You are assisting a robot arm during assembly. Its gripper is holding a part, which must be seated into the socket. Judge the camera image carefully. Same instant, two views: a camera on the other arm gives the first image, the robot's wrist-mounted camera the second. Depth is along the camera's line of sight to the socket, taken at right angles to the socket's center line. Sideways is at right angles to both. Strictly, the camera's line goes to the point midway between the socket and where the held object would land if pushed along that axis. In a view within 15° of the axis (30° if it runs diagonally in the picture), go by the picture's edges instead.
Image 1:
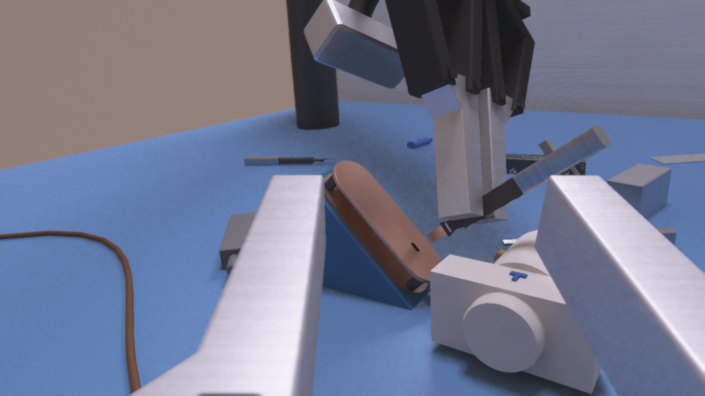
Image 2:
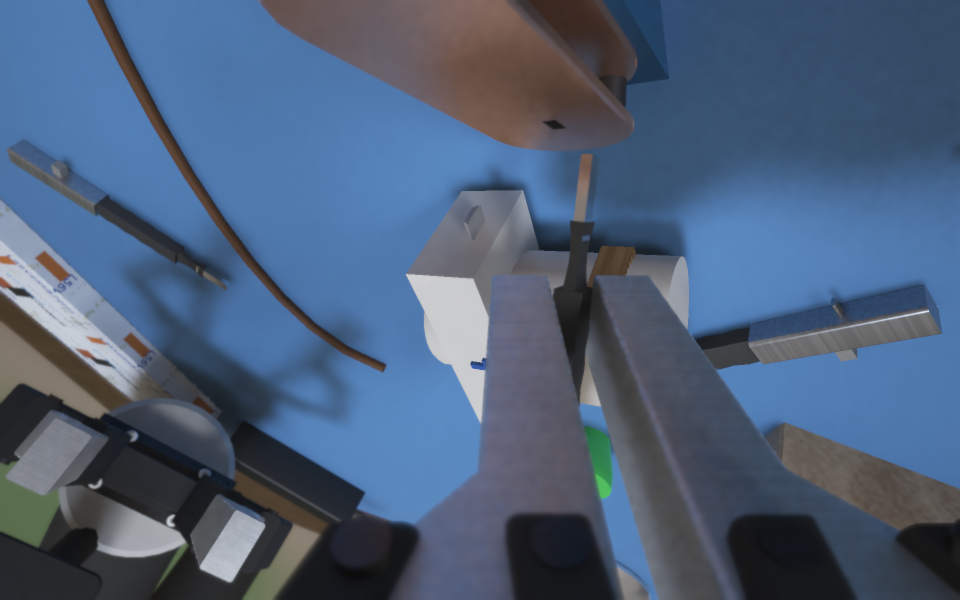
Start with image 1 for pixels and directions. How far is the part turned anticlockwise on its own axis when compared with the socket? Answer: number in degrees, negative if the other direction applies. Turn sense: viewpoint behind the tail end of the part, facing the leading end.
-4
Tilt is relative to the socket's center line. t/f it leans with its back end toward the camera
true
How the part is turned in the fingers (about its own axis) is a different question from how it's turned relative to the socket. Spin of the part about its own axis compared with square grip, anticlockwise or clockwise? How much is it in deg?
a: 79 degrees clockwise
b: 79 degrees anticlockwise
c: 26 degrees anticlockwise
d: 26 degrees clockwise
c
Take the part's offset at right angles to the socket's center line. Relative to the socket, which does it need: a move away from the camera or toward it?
toward
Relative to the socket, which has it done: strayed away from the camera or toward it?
away
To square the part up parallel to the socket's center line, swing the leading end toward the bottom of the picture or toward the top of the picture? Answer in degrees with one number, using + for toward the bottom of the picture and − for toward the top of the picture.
6
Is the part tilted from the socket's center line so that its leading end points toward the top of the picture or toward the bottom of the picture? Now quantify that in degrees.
Up, 6 degrees
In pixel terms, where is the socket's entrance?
(415, 247)
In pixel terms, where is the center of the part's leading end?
(429, 238)
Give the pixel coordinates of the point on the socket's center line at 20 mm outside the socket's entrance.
(444, 222)
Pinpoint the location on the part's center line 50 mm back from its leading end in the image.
(515, 187)
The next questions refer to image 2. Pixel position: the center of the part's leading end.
(590, 155)
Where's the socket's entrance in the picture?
(554, 124)
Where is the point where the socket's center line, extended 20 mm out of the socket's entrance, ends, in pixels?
(549, 250)
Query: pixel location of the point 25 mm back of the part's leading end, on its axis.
(571, 311)
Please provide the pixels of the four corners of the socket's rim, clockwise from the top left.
(542, 121), (554, 120), (565, 128), (553, 129)
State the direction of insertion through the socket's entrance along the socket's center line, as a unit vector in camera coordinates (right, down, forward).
[0.04, -1.00, -0.03]
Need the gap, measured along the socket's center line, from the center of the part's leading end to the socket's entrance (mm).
5.1 mm
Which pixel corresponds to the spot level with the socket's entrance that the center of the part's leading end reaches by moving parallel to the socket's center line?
(592, 122)
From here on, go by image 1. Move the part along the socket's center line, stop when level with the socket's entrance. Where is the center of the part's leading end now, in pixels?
(422, 244)
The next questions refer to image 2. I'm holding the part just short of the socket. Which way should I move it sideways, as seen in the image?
Left.
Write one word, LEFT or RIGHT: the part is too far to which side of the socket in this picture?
RIGHT
